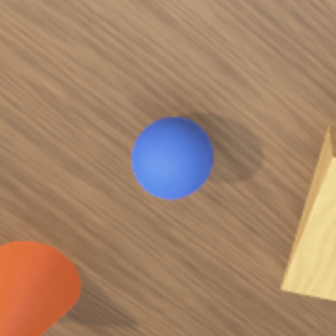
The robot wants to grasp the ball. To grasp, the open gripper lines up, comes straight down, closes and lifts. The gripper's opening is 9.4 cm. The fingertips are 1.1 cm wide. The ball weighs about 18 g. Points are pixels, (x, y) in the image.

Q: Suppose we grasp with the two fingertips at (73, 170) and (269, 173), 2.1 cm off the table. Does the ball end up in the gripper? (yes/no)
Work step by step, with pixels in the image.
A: Way in: clear.
The fingers overlap it by 1.8 cm from their tips.
Width at the pads: 3.7 cm
Once gripped, the pads press on it about 10° from head-on.
Weight: about 18 g
Center of mass: (173, 157), 0.7 cm horizontally from the middle of where it's gripped
The pads can hold that.
Answer: yes
